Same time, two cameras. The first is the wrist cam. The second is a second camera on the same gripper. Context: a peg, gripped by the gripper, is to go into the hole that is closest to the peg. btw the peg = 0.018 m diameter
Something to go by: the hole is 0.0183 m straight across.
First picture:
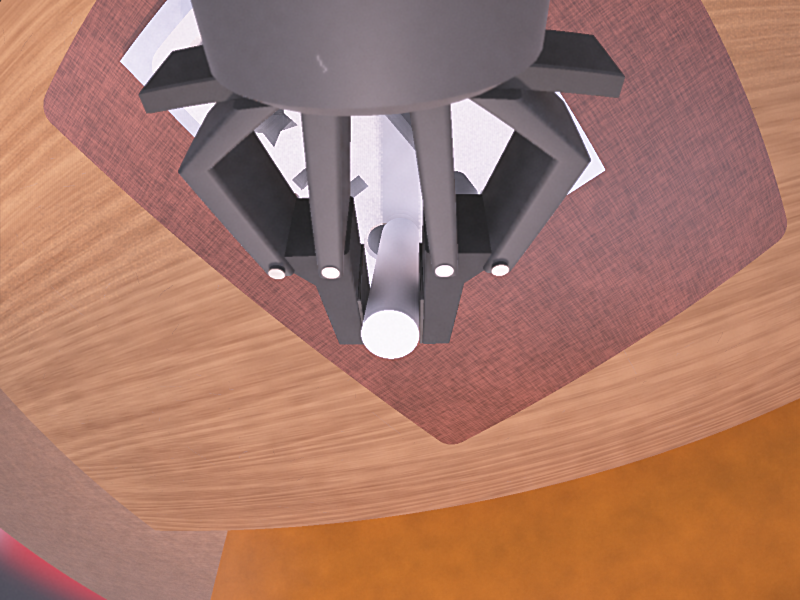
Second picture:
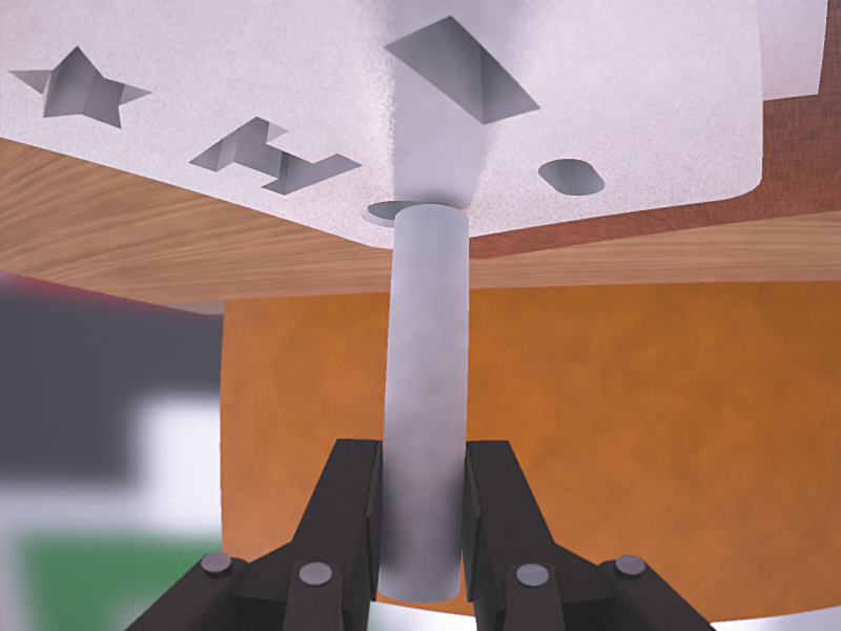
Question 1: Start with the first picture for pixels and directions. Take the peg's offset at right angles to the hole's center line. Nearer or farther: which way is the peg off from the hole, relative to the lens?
Nearer
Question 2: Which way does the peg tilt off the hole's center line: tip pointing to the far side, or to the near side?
far side
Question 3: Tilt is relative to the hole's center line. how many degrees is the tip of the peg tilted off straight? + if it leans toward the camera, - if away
-6.1°
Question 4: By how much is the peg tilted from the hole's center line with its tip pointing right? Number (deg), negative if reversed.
1.4
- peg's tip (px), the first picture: (400, 235)
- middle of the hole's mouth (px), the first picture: (385, 242)
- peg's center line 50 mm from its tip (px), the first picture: (395, 282)
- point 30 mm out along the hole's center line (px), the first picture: (382, 275)
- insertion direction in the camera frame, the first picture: [0.02, -0.58, 0.82]
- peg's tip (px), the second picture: (431, 220)
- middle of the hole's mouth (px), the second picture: (402, 215)
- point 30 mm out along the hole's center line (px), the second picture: (398, 332)
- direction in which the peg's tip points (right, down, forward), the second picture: [0.04, -0.97, 0.24]
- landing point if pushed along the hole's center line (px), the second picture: (432, 209)
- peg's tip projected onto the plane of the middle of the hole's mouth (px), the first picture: (400, 232)
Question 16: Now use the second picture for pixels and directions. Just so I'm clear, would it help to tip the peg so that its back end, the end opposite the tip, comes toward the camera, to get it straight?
No
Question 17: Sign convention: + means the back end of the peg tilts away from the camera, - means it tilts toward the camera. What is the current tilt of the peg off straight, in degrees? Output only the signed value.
-6.2
